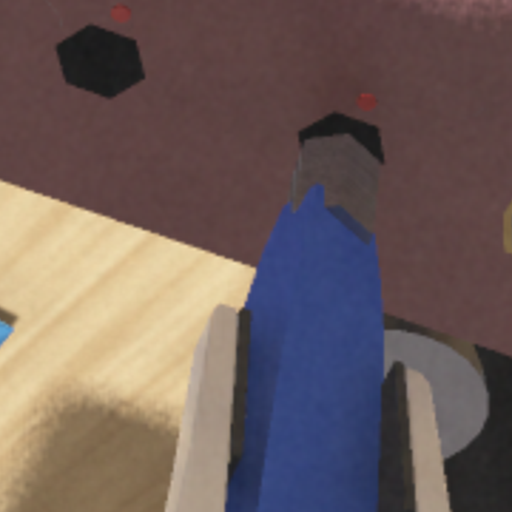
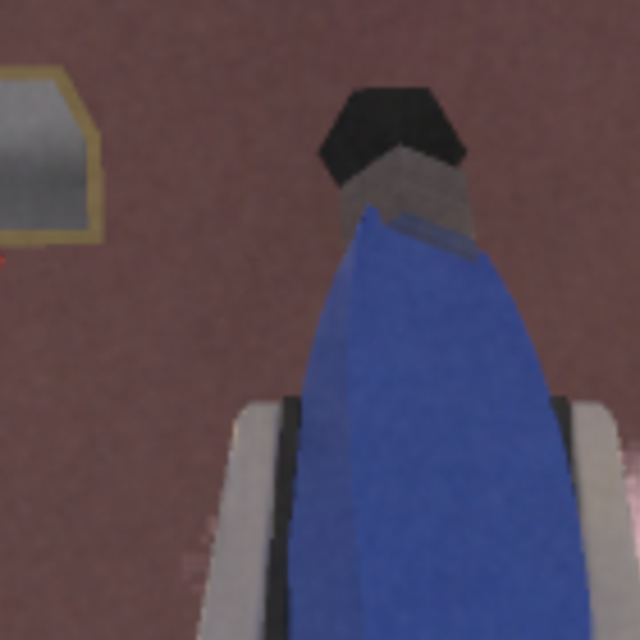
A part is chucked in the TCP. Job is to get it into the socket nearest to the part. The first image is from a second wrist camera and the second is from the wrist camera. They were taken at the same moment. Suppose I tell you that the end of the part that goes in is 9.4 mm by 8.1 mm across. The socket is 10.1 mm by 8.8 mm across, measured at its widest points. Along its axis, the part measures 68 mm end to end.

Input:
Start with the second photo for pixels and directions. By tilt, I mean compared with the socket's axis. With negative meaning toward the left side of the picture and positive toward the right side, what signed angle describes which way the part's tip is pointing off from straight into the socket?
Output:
-2°
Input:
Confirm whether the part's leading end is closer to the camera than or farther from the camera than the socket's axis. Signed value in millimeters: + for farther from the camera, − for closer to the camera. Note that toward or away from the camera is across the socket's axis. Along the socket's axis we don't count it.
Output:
2.0
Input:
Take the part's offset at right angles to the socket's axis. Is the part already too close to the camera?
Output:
No
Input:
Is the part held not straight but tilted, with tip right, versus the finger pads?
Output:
No
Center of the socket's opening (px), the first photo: [341, 147]
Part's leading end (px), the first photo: [336, 166]
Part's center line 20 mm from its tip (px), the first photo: [316, 306]
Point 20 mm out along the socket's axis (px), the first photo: [327, 289]
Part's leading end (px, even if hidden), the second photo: [406, 210]
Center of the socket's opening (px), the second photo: [392, 152]
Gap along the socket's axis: 5.3 mm
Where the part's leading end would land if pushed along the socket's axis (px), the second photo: [407, 182]
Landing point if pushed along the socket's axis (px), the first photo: [340, 131]
